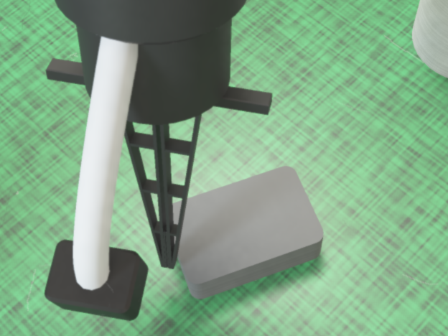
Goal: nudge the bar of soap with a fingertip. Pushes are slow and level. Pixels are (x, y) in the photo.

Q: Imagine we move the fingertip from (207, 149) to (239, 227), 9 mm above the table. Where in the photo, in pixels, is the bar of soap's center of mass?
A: (243, 231)

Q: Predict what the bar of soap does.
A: It slides along with almost no turn.
